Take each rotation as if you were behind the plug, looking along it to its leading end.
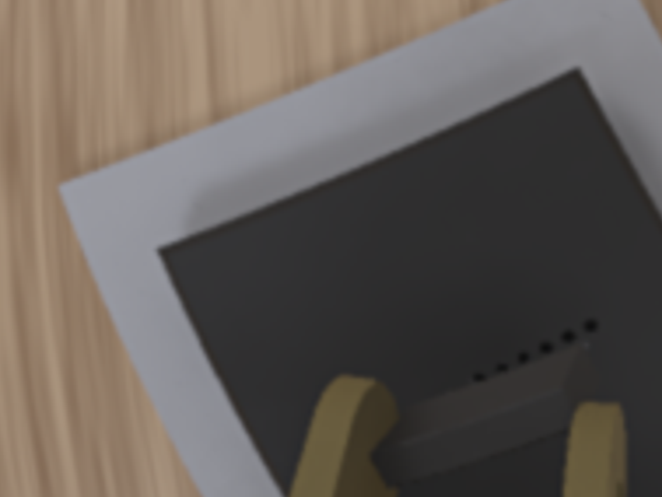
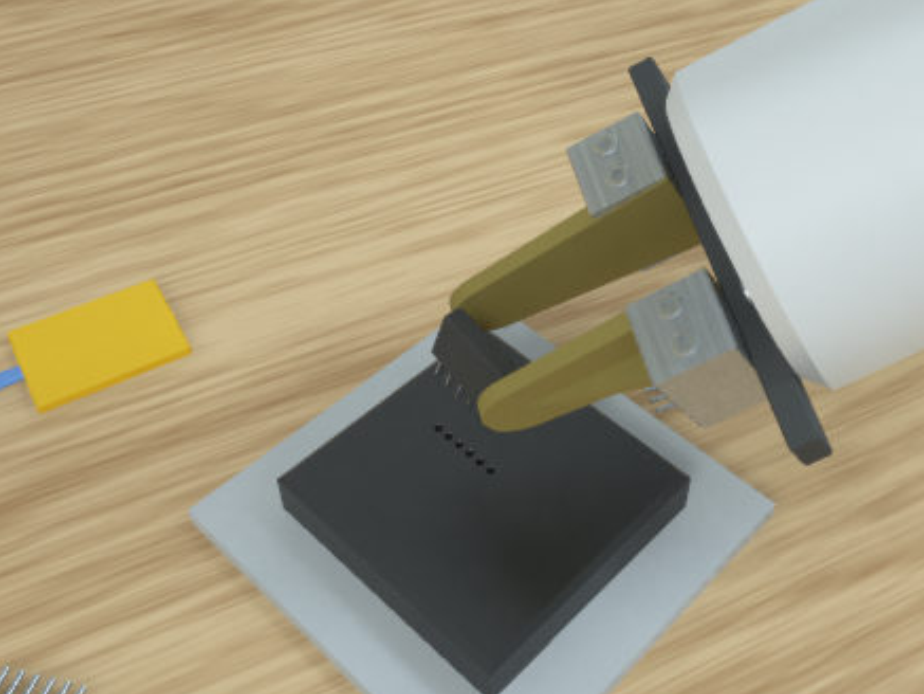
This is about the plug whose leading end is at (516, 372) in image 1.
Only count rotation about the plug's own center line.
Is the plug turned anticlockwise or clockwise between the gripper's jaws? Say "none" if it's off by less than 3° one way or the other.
anticlockwise

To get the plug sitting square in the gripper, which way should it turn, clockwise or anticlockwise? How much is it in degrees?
clockwise, 27°
